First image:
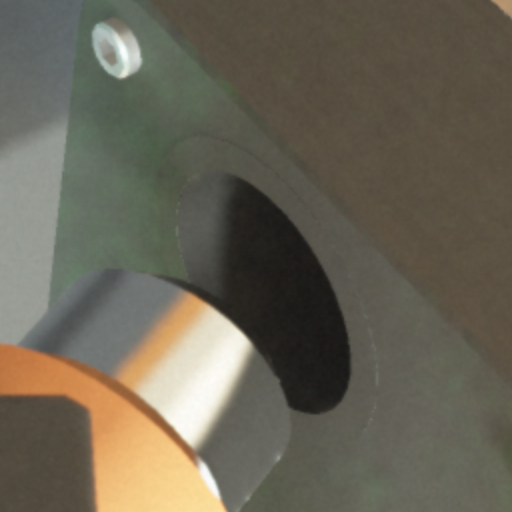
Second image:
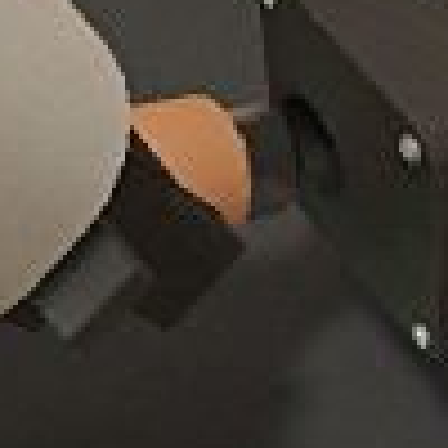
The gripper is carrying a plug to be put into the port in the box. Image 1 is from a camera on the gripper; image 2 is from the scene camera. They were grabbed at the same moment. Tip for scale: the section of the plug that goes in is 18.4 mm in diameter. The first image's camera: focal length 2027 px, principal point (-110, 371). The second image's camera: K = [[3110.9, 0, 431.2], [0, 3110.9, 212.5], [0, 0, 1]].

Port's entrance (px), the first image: (260, 293)
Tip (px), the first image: (194, 346)
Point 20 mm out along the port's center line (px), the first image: (24, 423)
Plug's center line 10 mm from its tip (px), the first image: (113, 444)
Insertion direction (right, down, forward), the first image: [0.84, -0.45, 0.30]
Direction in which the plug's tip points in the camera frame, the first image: [0.61, -0.66, 0.45]
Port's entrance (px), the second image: (313, 143)
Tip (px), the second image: (279, 156)
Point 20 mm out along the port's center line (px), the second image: (209, 195)
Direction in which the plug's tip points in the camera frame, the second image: [0.80, -0.17, 0.57]
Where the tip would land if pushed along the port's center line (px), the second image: (313, 139)
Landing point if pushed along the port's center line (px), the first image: (269, 304)

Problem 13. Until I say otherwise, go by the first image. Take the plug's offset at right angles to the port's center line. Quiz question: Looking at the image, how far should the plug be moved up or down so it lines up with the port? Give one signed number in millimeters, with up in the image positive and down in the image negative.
+1 mm

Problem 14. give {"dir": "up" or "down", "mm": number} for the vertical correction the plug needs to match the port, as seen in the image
{"dir": "up", "mm": 1}

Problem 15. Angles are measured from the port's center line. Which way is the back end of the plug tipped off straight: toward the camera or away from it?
The back end is tipped toward the camera.

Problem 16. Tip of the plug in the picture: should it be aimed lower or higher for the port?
lower
